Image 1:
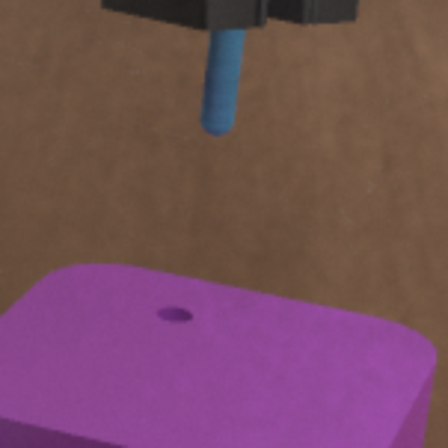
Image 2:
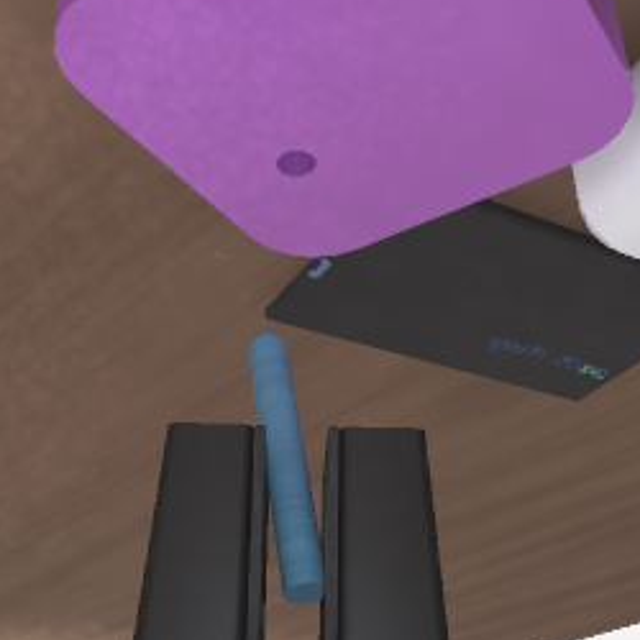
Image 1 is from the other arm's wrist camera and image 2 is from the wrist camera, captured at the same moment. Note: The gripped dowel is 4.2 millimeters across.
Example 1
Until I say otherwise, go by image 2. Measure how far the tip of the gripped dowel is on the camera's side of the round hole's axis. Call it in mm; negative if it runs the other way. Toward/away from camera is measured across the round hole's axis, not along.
0
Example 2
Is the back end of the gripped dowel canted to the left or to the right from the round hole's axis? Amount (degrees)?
6.3° right
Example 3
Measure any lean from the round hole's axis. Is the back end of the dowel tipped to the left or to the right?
right
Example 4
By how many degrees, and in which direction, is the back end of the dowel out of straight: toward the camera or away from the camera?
8.0°, toward the camera
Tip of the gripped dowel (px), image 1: (215, 133)
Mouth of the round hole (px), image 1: (174, 314)
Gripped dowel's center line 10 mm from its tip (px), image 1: (223, 61)
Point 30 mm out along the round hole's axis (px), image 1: (197, 89)
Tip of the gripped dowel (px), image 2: (265, 337)
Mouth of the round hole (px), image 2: (296, 163)
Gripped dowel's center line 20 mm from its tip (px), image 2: (290, 491)
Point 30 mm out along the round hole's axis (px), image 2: (304, 385)
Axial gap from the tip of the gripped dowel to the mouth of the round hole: 24 mm
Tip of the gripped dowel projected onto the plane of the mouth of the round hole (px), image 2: (262, 167)
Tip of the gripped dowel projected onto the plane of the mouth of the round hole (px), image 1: (196, 307)
